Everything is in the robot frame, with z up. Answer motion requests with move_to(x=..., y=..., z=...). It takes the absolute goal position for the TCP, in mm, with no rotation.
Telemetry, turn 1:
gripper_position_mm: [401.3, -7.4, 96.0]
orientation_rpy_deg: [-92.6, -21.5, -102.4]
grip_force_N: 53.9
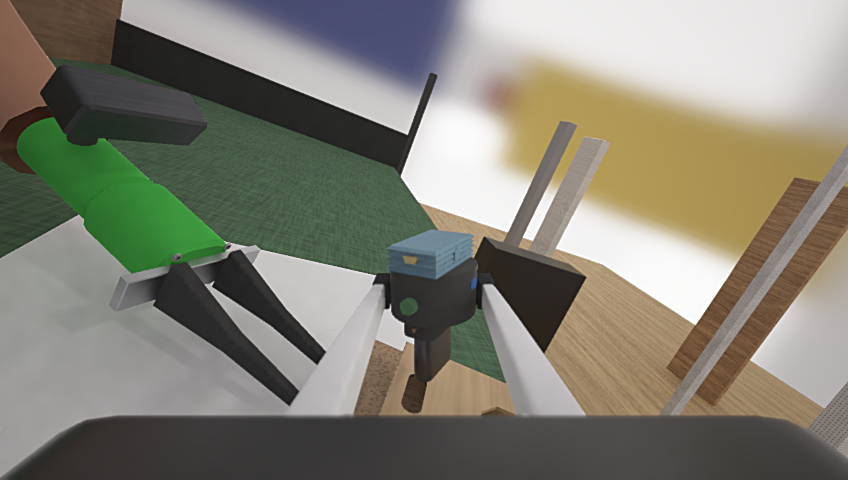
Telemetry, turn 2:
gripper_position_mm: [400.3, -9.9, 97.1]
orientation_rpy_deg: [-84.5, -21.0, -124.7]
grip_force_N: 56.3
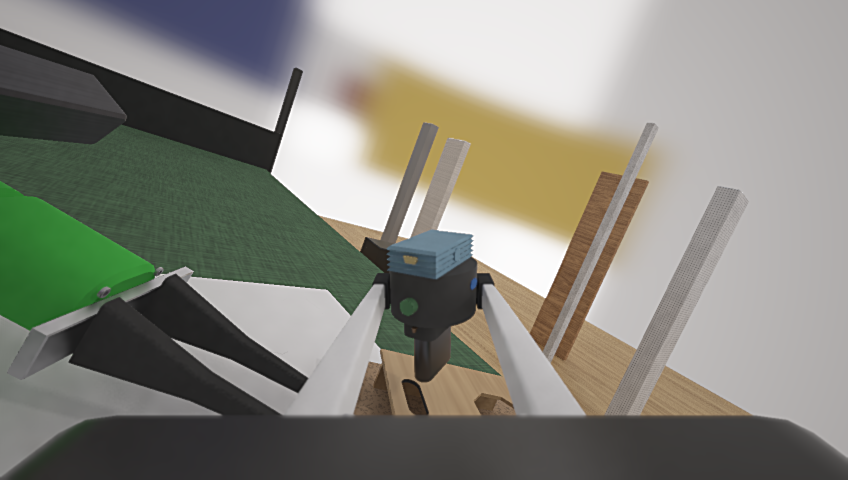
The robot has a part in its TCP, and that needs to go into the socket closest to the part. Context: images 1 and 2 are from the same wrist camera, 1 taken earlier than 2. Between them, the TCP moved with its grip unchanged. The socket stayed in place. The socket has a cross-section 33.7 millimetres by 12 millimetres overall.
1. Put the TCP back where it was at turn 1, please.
move_to(x=401.3, y=-7.4, z=96.0)
